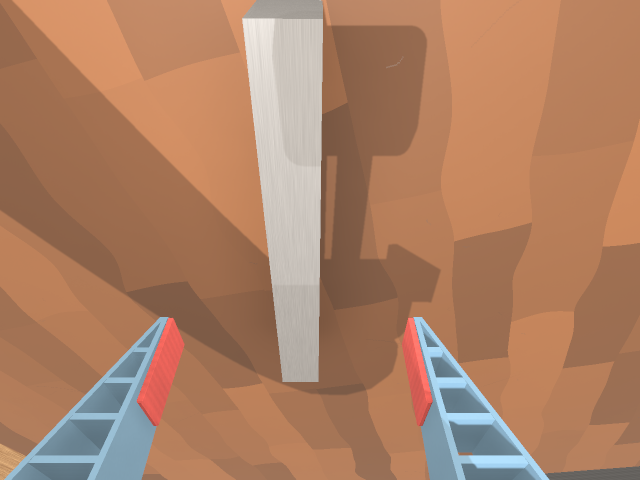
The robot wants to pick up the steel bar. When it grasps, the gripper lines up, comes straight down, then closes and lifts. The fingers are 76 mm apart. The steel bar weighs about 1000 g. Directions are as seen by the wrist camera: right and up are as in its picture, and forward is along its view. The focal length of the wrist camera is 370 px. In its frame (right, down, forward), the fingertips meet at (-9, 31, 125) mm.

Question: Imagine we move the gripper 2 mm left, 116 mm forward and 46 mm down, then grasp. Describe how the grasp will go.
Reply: It swings in the fingers, since they grip too far from its center of mass.

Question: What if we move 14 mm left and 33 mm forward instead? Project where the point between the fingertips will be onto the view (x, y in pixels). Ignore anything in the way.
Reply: (266, 311)

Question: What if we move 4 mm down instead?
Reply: (291, 344)

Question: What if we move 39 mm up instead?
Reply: (291, 214)

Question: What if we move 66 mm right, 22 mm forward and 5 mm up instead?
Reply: (462, 305)

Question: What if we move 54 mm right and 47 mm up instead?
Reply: (452, 191)

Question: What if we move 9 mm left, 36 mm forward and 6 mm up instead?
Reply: (278, 297)

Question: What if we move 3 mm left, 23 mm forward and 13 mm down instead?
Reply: (289, 349)

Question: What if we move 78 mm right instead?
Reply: (523, 331)
